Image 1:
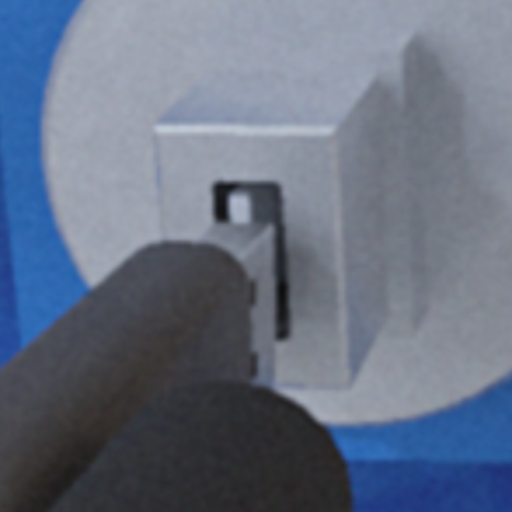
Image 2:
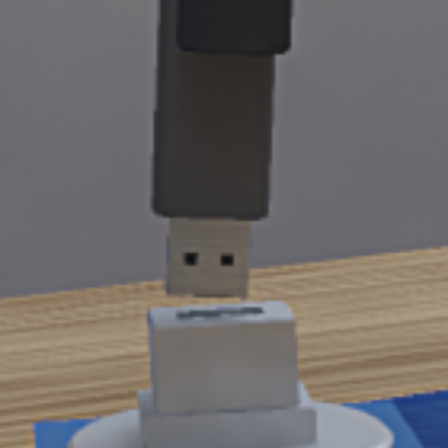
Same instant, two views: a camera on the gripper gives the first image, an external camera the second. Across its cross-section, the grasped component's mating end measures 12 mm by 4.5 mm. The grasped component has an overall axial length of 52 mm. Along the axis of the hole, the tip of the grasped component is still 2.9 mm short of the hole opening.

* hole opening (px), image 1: (251, 261)
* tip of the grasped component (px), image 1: (244, 302)
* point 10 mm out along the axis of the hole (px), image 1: (207, 320)
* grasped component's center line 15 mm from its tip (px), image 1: (174, 381)
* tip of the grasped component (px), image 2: (206, 294)
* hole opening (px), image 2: (219, 312)
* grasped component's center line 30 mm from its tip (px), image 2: (214, 93)
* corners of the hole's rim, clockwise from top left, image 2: (175, 311), (260, 306), (264, 313), (178, 319)
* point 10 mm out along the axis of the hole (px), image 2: (216, 246)
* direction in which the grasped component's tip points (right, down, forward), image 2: [-0.03, 0.99, 0.11]
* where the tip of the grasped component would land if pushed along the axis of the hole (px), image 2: (207, 314)
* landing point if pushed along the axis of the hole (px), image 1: (256, 285)
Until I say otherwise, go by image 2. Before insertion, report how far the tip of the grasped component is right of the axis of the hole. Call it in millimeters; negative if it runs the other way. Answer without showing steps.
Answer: -2
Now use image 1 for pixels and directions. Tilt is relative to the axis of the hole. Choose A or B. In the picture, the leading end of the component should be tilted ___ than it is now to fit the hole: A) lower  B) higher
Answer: B
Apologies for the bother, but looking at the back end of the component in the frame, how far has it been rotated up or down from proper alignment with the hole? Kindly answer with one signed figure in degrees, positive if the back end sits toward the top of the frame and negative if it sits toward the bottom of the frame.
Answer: +5°
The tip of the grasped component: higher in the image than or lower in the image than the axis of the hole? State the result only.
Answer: lower
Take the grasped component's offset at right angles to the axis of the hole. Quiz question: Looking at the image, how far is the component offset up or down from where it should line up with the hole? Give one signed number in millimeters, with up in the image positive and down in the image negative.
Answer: -2 mm
